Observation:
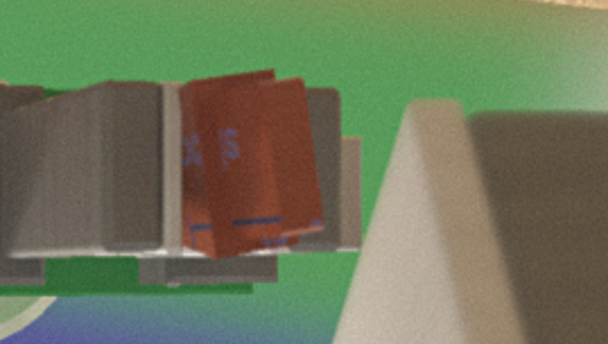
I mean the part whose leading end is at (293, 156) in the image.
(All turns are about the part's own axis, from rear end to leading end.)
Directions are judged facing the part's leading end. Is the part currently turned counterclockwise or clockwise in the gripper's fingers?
Counterclockwise
